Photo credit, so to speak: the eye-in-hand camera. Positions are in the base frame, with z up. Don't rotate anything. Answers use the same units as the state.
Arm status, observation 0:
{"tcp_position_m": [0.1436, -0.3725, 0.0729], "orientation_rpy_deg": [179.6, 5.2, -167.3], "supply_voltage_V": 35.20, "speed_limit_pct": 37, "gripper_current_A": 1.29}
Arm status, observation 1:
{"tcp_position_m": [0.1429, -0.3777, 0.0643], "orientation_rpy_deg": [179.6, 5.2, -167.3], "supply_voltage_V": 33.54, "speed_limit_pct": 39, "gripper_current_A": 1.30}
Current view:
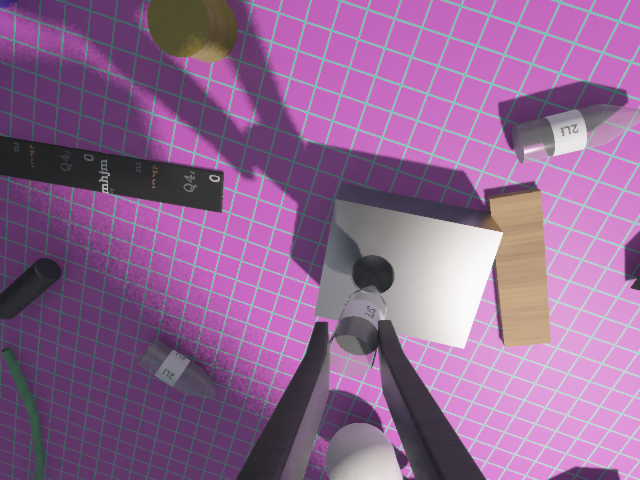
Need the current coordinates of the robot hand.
[0.1429, -0.3777, 0.0643]
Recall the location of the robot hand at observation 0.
[0.1436, -0.3725, 0.0729]
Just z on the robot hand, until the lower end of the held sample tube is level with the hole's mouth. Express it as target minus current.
[0.0000, 0.0000, -0.0052]
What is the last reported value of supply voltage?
33.54 V
